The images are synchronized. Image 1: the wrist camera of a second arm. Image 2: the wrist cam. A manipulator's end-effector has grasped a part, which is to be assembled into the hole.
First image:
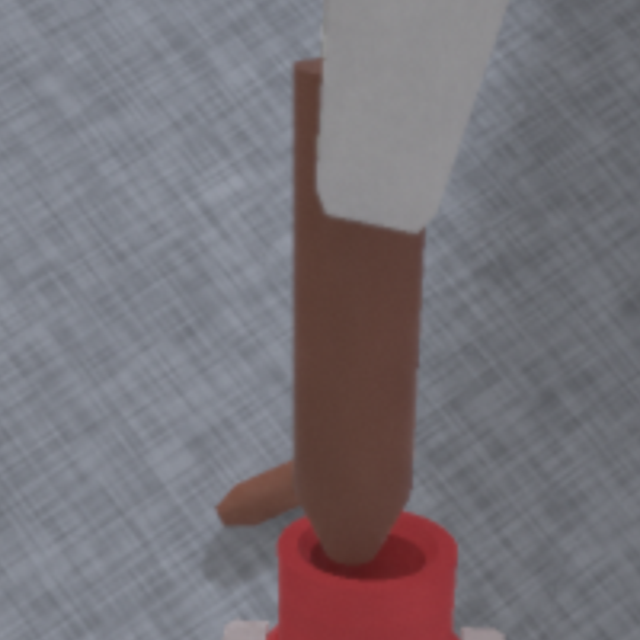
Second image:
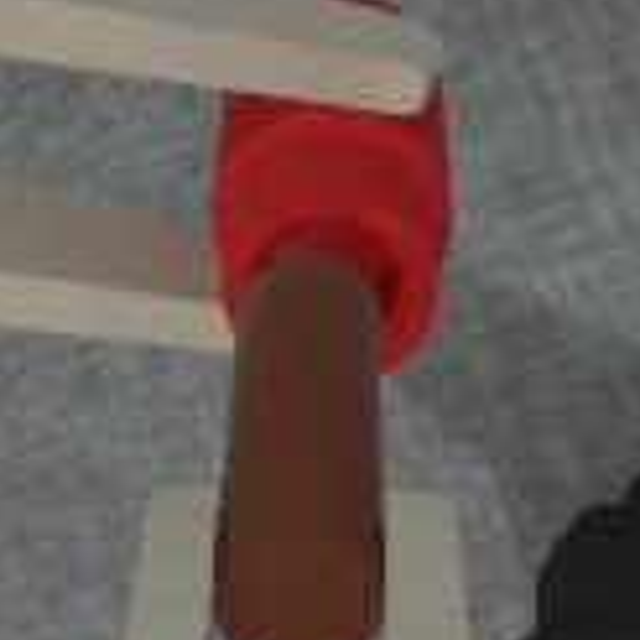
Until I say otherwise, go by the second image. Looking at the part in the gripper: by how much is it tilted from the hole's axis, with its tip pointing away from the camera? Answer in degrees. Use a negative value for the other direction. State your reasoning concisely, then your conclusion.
If it were straight, the part would be seen about 30° from end-on
It's seen about 30° from end-on
Its rear end leans 30 - 30 = 0°
Final answer: 0
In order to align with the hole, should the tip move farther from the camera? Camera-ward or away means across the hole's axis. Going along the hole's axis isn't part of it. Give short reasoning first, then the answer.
The second image: tip at (309, 274), hole at (330, 292)
The first image: tip at (351, 552), hole at (368, 546)
Let g be the gap along the axis, d the offset away from the second image's camera, and s the offset to the right in the second image
s ≈ -1.6 mm
In the second image it looks -1.4 mm out along the axis: 0.5 g + 0.87 d + 0.01 s = -1.4
In the first image it looks -0.7 mm out along the axis: 0.89 g + 0.03 d + 0.46 s = -0.7
Solving: g = 0.1 mm, d = -1.6 mm
Final answer: yes
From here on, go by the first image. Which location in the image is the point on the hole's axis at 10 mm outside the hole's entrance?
(371, 445)
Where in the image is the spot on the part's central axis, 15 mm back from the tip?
(355, 397)
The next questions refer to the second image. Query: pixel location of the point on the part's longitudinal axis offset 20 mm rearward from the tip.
(304, 418)
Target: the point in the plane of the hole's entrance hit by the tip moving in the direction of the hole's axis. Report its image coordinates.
(309, 273)
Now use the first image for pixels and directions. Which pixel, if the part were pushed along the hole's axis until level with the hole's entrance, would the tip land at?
(351, 554)
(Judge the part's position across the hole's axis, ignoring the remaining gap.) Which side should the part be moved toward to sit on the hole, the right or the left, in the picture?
right
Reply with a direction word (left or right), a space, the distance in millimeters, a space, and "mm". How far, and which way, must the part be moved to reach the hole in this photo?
right 1.5 mm
